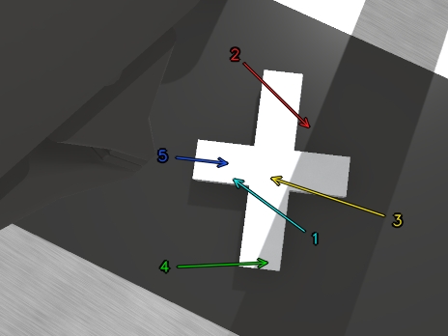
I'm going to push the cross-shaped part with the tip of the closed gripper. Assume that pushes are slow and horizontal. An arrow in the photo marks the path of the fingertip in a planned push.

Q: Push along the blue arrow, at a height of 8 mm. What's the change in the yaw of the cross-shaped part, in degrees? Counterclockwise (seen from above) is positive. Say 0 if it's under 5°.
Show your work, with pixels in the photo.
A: The push goes from [176, 157] to [226, 163].
In the photo, it goes mostly right.
The center of mass is at [272, 169].
The push's line passes through the center of mass.
Pushing right, through the center of mass, slides it with almost no turn.
Answer: 0
